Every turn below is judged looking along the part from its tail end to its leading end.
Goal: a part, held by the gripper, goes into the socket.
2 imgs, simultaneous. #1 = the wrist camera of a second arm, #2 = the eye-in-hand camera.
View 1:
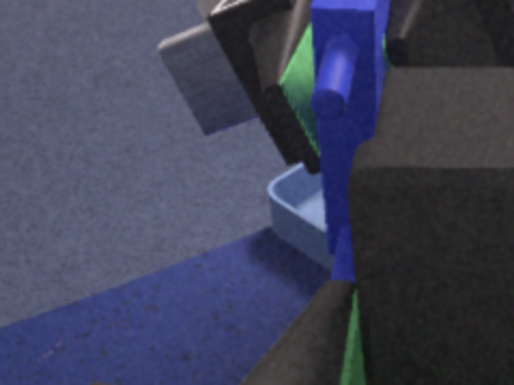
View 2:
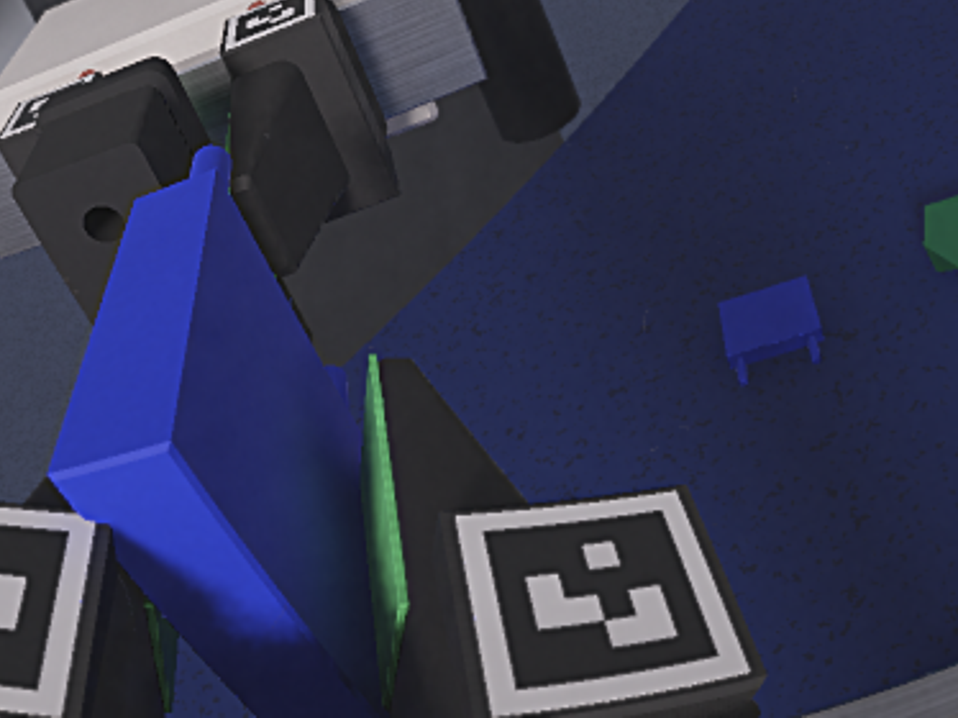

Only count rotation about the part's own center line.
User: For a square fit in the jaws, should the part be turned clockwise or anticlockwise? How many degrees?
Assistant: Clockwise, 25°
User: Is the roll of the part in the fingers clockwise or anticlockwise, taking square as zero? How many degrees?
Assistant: Anticlockwise, 25°
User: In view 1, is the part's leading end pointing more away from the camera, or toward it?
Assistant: Toward
